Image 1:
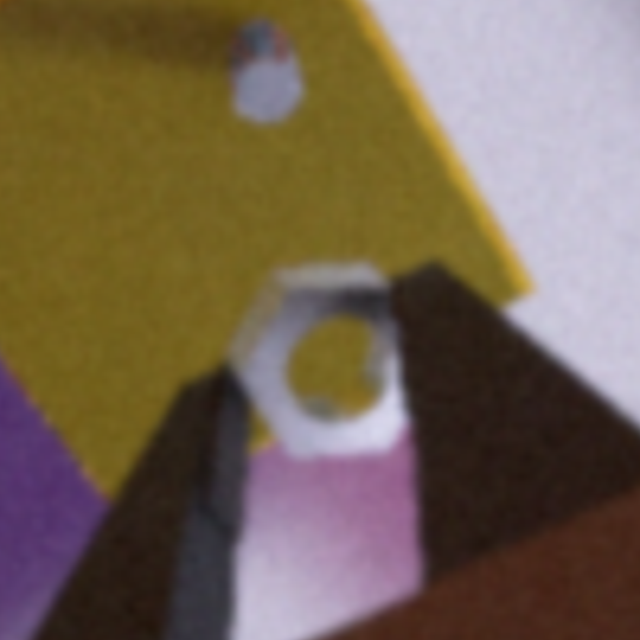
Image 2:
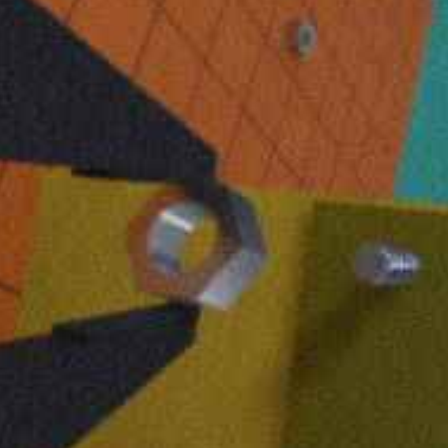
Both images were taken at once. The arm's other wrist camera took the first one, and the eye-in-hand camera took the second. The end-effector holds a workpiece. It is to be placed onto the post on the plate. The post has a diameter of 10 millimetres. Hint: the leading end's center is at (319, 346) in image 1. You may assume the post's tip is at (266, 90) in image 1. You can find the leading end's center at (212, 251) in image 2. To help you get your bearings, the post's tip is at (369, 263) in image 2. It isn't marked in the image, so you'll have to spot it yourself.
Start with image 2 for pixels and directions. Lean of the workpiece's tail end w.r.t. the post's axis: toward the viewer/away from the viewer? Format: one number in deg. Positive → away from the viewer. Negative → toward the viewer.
1.6

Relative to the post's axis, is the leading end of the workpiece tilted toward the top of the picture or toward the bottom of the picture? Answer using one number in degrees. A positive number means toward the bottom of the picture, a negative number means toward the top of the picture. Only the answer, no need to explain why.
10.7

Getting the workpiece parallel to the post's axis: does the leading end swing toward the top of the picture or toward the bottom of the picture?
up

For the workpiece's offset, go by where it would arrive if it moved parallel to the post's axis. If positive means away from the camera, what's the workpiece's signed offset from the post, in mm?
-4.3 mm
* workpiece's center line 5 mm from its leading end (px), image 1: (331, 360)
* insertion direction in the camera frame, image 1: [-0.07, -0.41, 0.91]
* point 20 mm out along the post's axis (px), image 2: (341, 260)
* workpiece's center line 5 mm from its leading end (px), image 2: (195, 243)
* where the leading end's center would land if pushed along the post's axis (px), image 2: (386, 268)
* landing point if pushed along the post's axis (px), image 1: (277, 117)

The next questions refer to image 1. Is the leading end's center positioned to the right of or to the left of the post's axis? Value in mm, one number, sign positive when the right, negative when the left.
1.5
